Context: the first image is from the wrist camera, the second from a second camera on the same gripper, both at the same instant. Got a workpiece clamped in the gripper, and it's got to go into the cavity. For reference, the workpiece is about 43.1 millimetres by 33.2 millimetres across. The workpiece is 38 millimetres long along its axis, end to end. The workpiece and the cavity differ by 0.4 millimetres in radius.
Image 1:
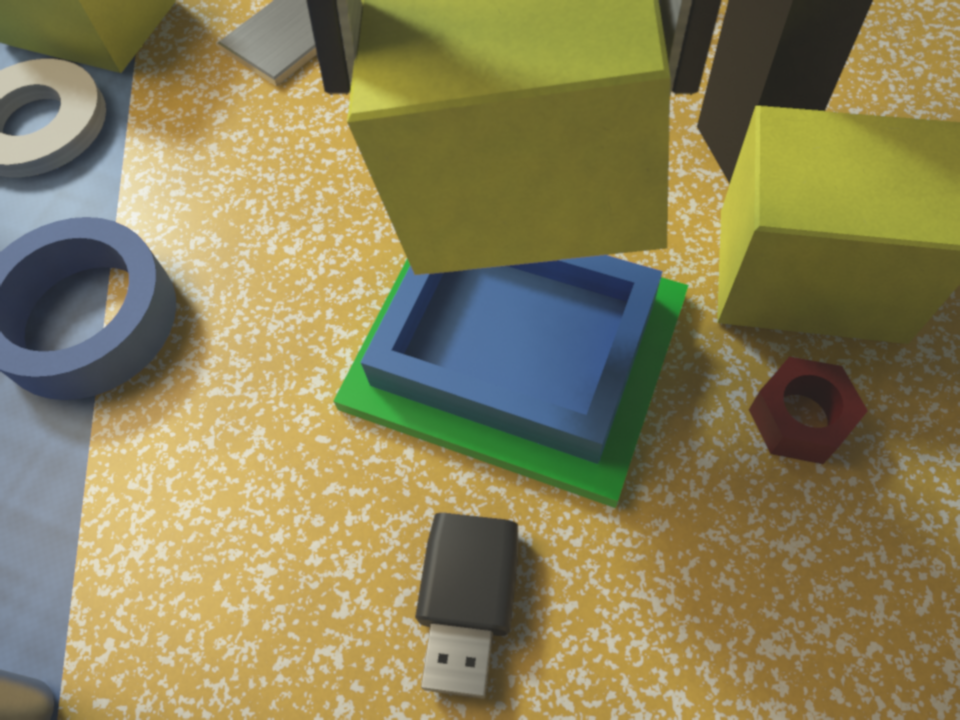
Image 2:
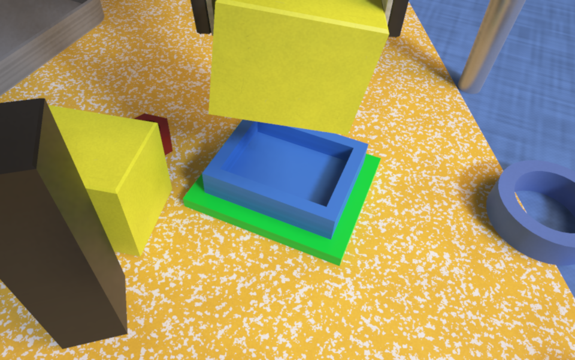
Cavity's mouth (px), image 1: (514, 315)
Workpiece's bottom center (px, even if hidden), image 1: (535, 190)
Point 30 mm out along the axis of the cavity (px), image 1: (511, 233)
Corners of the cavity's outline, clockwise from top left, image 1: (451, 229), (634, 282), (586, 414), (391, 350)
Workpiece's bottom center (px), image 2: (280, 91)
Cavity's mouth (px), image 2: (288, 158)
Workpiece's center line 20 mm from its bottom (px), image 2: (292, 39)
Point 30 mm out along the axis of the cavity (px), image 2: (293, 97)
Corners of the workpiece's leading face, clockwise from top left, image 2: (223, 52), (339, 72), (344, 134), (211, 114)
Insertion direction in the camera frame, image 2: [-0.05, 0.66, 0.75]
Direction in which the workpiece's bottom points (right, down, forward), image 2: [-0.18, 0.62, 0.77]
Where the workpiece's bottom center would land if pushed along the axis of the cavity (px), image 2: (277, 166)
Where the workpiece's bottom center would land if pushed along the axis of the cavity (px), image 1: (535, 296)
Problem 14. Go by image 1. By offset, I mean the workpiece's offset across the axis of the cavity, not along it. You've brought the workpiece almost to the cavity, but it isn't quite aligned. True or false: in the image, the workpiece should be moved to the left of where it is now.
True
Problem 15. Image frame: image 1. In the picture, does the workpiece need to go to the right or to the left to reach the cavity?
It needs to go to the left.
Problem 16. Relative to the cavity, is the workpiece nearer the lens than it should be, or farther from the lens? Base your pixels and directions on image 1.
Farther
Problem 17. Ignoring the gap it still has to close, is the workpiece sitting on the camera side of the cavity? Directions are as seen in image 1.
No
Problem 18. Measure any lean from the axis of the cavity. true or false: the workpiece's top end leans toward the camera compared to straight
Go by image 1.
false
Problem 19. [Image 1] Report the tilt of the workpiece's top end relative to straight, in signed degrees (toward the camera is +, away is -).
-2.0°
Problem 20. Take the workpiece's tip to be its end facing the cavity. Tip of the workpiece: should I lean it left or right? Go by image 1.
Left.
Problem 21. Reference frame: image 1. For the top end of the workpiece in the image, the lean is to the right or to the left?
left
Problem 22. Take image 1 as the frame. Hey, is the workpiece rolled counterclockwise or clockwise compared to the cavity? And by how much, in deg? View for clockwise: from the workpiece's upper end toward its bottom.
21.5° counterclockwise
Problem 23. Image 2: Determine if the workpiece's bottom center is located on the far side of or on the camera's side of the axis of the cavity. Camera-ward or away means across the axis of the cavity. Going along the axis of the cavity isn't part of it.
Camera's side
